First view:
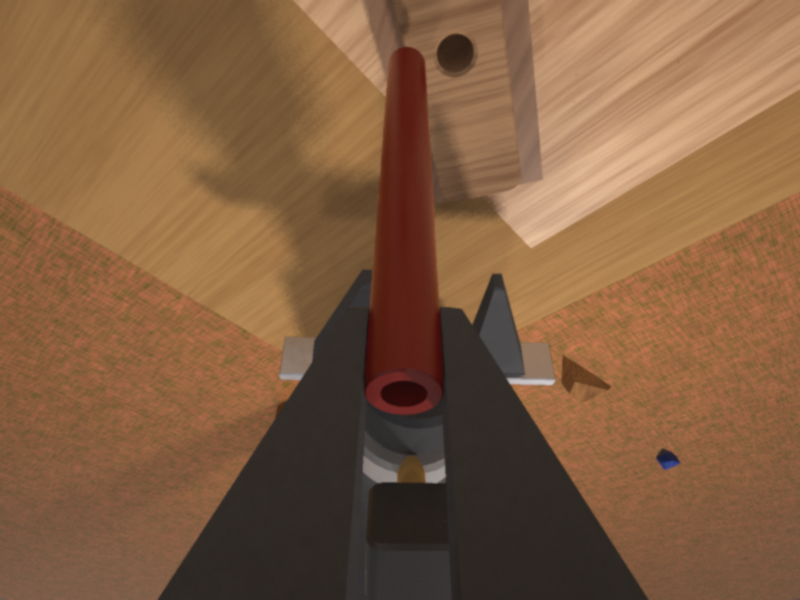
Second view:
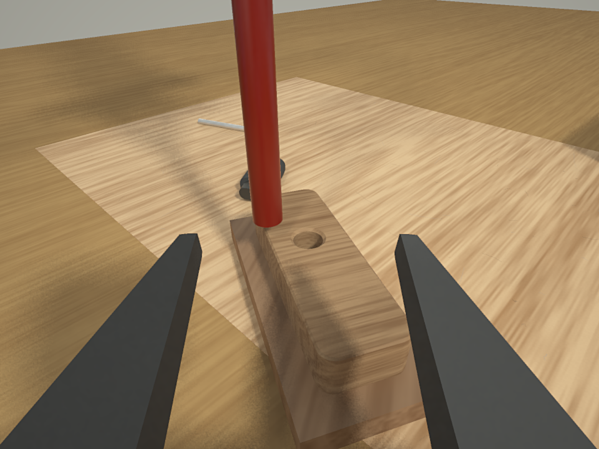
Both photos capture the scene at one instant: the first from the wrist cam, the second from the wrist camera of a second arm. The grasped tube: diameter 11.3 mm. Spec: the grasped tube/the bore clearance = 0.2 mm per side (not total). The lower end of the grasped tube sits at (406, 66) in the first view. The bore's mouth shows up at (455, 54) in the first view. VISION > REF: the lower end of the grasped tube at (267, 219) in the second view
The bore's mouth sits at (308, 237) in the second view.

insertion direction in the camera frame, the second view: [0.01, 0.82, 0.57]
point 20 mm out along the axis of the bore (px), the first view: (460, 82)
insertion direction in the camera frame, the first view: [0.00, -0.72, 0.69]
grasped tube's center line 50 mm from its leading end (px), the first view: (406, 152)
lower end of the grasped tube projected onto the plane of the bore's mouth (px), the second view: (269, 239)
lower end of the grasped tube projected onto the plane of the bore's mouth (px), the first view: (406, 54)

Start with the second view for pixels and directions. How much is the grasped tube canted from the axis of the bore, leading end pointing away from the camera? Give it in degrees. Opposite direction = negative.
-1
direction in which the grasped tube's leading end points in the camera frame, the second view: [0.01, 0.83, 0.56]
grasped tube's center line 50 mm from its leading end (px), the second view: (257, 81)
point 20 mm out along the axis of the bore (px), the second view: (308, 193)

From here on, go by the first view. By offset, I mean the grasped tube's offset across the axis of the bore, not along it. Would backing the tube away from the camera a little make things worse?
No

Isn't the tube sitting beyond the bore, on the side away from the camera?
No
